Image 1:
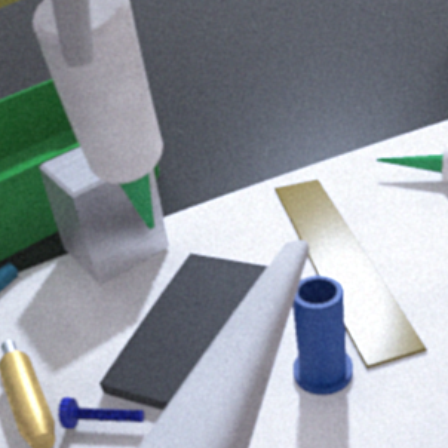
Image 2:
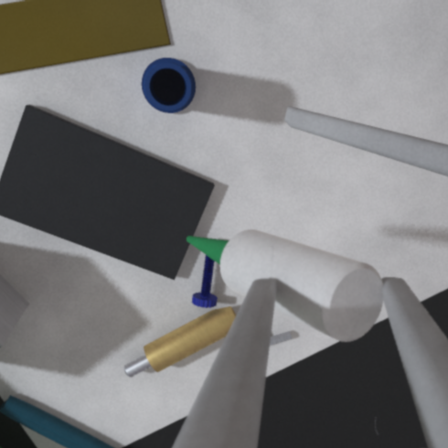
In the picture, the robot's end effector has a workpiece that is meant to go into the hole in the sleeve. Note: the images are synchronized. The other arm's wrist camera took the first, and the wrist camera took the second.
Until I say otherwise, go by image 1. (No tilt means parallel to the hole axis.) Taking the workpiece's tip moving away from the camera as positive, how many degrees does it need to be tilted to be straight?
-26°
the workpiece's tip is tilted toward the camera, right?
no
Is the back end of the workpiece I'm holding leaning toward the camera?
Yes.
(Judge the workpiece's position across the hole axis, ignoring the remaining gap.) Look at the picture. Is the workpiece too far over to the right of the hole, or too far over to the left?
left
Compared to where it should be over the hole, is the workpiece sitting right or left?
left
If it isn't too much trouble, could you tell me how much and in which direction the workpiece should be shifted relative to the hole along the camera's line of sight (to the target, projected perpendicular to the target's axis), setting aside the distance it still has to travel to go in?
1.4 mm away from the camera
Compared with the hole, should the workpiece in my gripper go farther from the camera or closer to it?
It should go farther from the camera.
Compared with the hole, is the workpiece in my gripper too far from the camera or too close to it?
It's too close to the camera.
